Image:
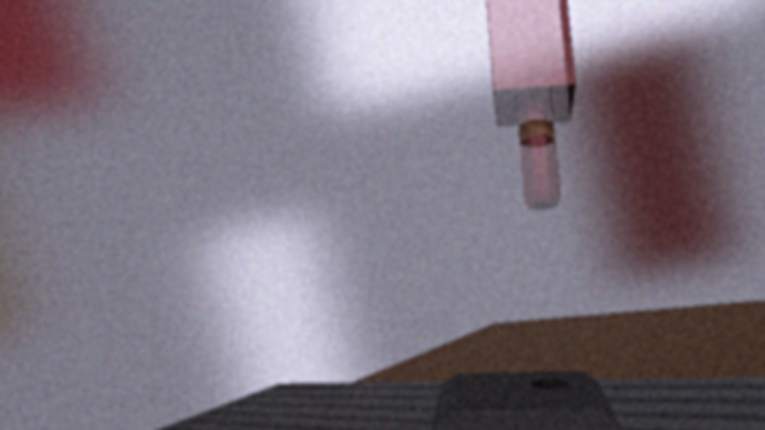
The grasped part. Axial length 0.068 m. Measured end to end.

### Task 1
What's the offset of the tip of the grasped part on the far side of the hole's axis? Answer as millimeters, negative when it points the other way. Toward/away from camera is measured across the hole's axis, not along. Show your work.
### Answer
Tip at x=542, y=205, hole at x=549, y=383
Gap along the axis ≈ 25.0 mm
Pushed straight in, it lands at x=543, y=390
Its miss has a component of 6.7 px to the near side
Scale that way ≈ 2.15 px/mm
Offset = 6.7 / 2.15 = 3.1 mm
So: -3.1

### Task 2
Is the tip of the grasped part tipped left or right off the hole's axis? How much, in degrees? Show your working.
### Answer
Tip at x=542, y=205
20 mm back along its center line: x=530, y=64
If it were straight, that would be at x=542, y=48
The difference has a component of 12.8 px left
At about 7.58 px/mm, that's 12.8 / 7.58 = 1.7 mm
Its rear end leans asin(1.7 / 20) = 5° that way, so its tip points right
So: Right, 5°

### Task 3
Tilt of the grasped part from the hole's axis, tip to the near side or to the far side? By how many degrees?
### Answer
Near side, 18°

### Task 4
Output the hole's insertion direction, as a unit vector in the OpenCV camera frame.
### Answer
[0.01, 0.99, 0.13]

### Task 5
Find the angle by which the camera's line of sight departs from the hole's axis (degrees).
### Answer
73°

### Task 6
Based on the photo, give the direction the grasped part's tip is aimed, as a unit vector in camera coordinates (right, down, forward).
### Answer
[0.08, 0.98, -0.18]
